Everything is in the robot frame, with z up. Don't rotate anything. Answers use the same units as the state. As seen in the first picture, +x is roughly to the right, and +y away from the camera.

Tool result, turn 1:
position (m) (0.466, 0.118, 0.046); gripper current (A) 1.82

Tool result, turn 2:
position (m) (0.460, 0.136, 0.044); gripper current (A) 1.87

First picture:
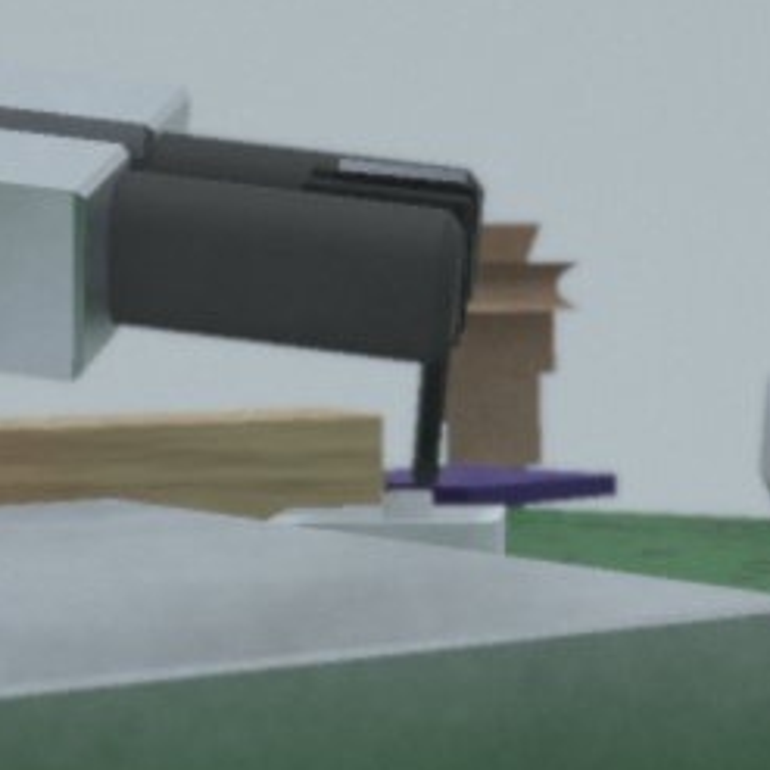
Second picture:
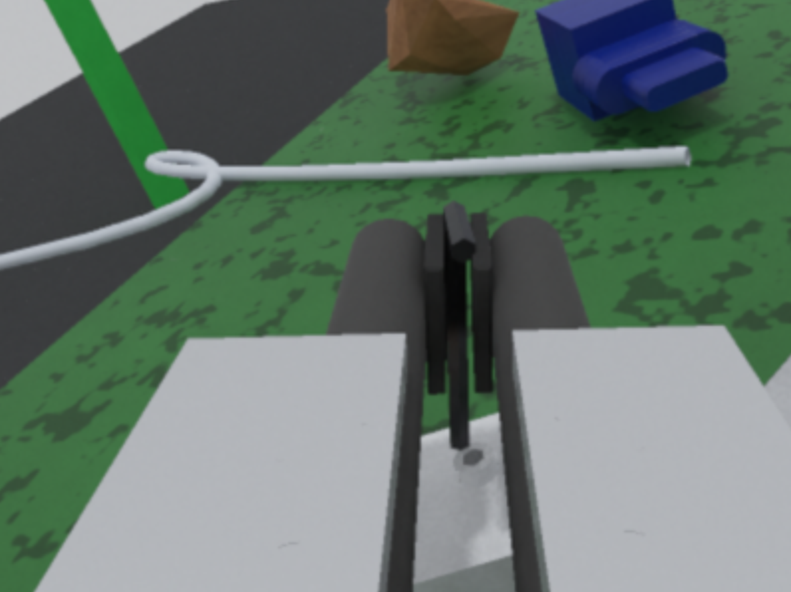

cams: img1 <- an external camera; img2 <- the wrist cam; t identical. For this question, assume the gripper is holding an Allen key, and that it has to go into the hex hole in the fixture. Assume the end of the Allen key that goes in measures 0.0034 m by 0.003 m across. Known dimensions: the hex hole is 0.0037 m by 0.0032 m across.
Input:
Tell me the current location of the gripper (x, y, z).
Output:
(0.460, 0.136, 0.044)

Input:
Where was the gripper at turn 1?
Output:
(0.466, 0.118, 0.046)
